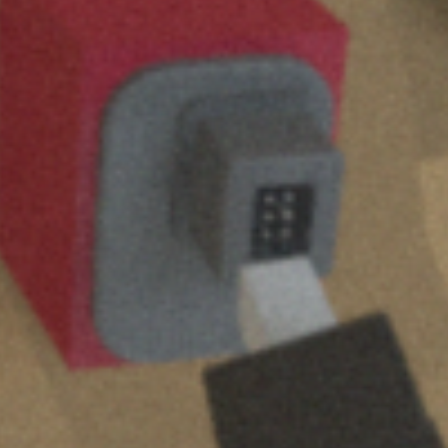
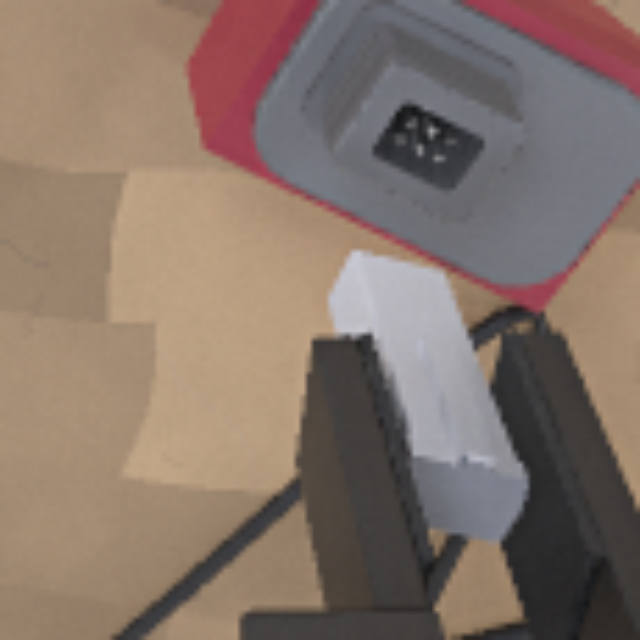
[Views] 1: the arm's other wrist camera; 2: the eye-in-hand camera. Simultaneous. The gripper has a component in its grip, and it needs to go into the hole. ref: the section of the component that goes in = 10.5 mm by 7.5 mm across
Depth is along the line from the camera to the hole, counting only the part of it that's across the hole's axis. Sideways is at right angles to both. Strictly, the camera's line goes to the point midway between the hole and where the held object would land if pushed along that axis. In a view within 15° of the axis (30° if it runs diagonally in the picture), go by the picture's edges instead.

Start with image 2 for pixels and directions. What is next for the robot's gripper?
Swing the component's tail end 3° to the left and 9° nearer to the camera, pivoting on its tip. Roll it 9° clockwise, as seen from its tail end. Move the component 8 mm to the right and 4 mm nearer to the camera. Then slide it straight in.
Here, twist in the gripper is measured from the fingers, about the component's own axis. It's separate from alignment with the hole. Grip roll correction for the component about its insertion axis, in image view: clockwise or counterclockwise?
counterclockwise
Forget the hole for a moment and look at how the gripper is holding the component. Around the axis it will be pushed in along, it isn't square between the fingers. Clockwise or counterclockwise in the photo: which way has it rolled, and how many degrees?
clockwise, 18 degrees
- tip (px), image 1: [273, 295]
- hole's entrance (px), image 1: [282, 222]
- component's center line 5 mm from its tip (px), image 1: [287, 329]
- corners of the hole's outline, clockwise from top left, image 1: [255, 186], [317, 181], [308, 257], [248, 263]
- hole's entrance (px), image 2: [428, 147]
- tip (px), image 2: [385, 285]
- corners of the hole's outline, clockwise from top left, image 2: [404, 99], [488, 141], [450, 194], [368, 153]
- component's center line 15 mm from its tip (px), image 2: [421, 394]
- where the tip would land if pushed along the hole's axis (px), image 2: [363, 193]
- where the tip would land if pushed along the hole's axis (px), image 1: [215, 206]
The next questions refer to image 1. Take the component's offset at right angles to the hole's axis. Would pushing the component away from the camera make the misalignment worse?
No
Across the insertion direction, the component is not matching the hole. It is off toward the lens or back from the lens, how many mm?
Toward the lens, 7 mm.
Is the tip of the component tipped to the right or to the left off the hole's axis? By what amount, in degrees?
right, 8°
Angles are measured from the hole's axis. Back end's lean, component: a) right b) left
b
